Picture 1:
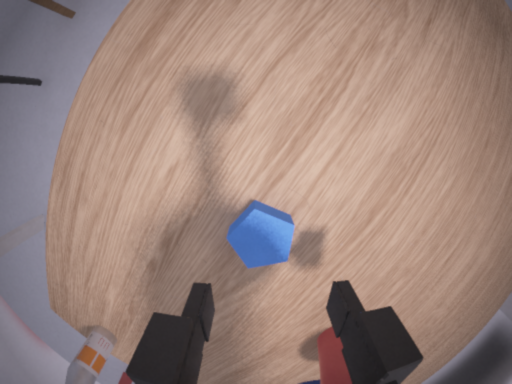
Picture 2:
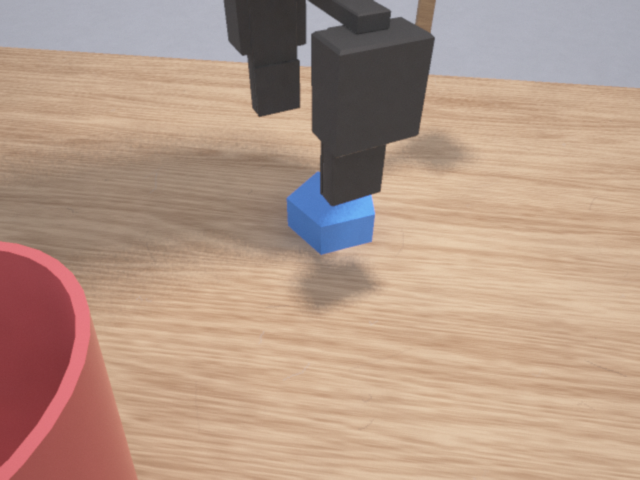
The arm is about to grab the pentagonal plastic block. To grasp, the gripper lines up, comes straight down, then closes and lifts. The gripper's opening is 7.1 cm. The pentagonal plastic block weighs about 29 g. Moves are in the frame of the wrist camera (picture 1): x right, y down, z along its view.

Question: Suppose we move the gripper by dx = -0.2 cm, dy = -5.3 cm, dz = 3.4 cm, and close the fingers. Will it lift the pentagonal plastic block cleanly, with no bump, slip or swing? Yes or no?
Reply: Yes

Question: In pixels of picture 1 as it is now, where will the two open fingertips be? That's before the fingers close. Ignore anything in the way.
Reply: (216, 207) and (315, 207)
